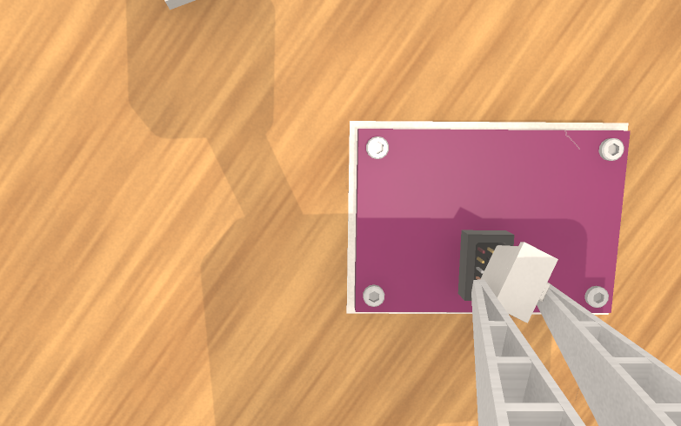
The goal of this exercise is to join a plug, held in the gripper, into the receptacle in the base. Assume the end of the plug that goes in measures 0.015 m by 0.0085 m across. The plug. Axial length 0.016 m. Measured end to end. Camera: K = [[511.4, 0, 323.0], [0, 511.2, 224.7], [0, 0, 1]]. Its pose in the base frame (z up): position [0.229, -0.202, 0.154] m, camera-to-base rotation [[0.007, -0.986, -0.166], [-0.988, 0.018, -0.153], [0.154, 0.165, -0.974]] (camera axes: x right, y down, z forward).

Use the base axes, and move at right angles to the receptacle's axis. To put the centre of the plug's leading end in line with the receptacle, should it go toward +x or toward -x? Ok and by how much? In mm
1.3 mm -x
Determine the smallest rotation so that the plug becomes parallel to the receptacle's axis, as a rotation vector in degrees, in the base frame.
[-2, -11, 2]
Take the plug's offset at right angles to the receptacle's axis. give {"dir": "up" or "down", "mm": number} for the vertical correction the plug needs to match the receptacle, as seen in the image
{"dir": "down", "mm": 1.4}
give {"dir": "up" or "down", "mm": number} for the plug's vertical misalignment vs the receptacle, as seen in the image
{"dir": "up", "mm": 1.4}
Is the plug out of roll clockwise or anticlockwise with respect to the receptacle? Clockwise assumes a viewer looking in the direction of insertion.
clockwise
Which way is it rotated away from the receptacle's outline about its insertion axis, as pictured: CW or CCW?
CW
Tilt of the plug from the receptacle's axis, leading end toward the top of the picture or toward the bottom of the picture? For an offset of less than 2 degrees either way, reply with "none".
down
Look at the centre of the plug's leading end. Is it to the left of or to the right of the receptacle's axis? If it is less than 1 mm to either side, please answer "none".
left
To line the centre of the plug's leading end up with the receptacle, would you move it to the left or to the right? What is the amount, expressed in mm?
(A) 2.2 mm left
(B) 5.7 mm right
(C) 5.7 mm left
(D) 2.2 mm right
D
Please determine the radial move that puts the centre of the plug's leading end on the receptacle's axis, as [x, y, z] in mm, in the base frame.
[-1.3, -2.2, 0.3]
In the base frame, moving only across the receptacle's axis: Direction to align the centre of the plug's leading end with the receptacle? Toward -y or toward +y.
-y
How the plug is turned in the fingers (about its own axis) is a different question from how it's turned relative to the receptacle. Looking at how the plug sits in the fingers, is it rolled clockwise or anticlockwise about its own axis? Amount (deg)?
26 degrees clockwise
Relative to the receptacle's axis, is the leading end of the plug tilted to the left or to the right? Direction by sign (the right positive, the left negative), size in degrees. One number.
-2
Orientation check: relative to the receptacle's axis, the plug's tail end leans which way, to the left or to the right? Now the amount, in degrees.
2 degrees right
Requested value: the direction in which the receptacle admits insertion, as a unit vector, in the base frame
[0.00, -0.15, -0.99]
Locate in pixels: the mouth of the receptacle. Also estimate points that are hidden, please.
(489, 268)
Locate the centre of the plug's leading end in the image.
(498, 276)
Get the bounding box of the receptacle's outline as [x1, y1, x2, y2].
[473, 242, 506, 293]
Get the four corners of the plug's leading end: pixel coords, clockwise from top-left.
(497, 244), (525, 258), (500, 309), (472, 295)
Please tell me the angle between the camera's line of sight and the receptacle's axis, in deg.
23
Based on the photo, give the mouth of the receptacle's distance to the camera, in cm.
15.7 cm
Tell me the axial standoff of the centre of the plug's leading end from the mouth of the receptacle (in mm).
14.0
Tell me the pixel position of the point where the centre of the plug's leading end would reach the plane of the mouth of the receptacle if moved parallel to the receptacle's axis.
(482, 263)
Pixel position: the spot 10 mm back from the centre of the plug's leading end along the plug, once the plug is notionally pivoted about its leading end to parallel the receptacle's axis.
(513, 287)
